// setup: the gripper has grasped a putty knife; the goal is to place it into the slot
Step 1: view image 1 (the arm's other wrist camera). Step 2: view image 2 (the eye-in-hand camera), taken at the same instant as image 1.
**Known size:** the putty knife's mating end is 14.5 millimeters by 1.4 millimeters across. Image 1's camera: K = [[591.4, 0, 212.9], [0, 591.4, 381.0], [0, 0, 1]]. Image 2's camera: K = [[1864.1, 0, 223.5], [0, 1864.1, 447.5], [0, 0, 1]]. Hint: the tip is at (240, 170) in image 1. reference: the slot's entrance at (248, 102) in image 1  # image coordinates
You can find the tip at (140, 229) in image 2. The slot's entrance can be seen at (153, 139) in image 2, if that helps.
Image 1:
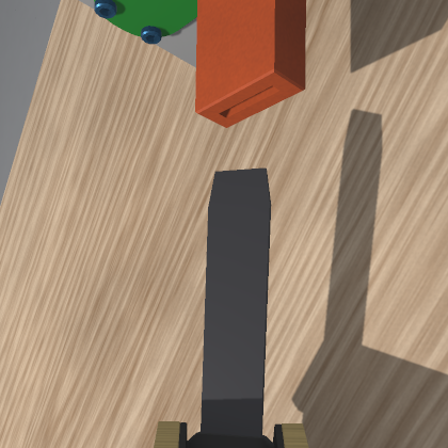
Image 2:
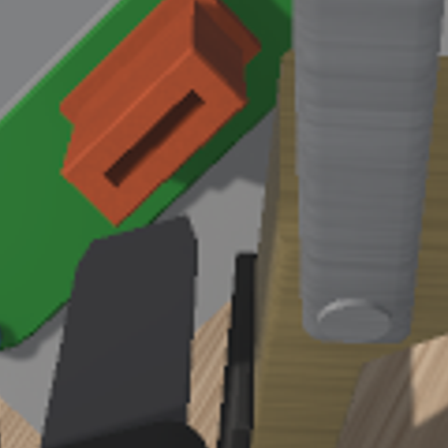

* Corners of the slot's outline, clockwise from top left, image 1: (218, 113), (272, 85), (280, 90), (226, 117)
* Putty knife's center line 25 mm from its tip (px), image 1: (236, 281)
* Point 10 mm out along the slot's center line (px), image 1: (247, 148)
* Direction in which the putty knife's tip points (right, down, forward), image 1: [0.03, -1.00, -0.04]
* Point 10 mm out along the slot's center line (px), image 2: (152, 158)
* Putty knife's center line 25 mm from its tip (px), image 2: (129, 316)
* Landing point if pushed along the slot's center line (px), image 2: (143, 206)
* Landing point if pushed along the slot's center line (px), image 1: (241, 122)

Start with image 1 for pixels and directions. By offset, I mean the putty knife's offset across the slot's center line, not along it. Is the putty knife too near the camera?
No

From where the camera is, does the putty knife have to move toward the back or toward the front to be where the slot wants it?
front

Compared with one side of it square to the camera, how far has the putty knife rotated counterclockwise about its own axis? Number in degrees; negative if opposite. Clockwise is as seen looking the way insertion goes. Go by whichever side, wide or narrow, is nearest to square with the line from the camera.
+17

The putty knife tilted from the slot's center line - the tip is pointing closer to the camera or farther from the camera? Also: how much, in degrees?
6° closer

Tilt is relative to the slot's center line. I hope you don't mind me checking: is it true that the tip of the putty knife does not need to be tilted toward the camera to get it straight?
Yes

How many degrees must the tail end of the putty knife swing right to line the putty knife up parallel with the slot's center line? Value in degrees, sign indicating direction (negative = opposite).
+1

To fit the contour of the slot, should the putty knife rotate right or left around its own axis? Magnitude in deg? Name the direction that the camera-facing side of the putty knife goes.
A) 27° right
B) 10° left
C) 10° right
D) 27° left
D
